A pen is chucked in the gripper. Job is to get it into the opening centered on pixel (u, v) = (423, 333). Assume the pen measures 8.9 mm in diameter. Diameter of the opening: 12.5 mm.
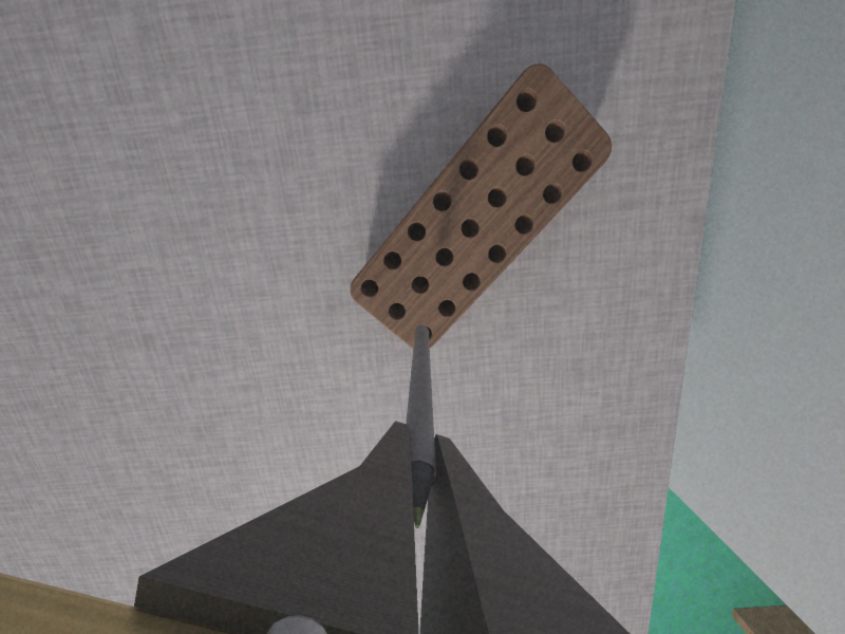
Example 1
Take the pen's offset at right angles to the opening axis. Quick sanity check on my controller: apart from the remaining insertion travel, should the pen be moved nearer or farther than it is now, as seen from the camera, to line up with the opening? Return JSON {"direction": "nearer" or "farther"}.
{"direction": "farther"}
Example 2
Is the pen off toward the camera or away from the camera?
toward the camera
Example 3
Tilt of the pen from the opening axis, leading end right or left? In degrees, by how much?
0°
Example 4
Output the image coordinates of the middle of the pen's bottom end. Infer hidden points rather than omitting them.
[421, 331]
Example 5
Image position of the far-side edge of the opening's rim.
[423, 341]
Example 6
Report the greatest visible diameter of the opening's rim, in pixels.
17 px
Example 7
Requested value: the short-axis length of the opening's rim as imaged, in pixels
16 px
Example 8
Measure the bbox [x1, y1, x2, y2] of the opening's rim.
[415, 325, 431, 341]
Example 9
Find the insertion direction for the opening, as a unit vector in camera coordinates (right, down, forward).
[0.01, -0.25, 0.97]
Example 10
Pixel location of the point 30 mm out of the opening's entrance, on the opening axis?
[423, 347]
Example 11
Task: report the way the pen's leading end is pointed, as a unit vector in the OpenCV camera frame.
[0.01, -0.25, 0.97]
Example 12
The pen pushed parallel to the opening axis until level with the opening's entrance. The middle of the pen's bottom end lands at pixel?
[422, 320]
